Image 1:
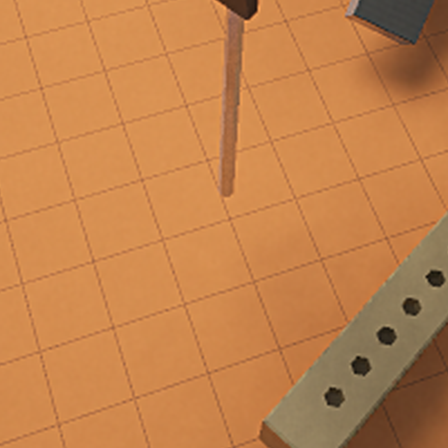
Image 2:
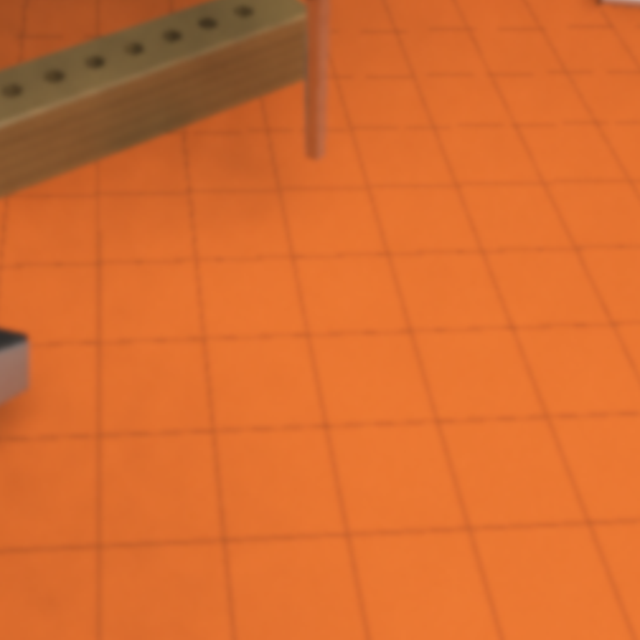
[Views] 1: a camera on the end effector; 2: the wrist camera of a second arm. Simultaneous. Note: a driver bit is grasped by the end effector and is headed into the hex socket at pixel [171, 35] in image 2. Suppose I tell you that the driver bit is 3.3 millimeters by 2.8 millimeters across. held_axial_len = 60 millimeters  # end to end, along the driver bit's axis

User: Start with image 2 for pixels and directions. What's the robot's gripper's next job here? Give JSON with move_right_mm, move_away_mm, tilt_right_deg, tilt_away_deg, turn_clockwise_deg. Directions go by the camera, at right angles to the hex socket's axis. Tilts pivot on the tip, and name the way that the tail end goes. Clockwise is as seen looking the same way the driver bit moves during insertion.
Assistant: {"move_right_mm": -25.3, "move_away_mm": 33.9, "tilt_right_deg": 5, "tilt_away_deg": 19, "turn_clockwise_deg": 1}
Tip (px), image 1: (225, 192)
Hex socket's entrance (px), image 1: (386, 335)
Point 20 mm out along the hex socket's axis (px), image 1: (406, 300)
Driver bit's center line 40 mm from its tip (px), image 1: (234, 27)
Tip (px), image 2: (315, 152)
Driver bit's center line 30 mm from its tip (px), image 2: (316, 38)
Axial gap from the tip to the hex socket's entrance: 4 mm
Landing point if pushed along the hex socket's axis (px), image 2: (312, 171)
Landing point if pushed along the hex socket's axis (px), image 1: (225, 201)
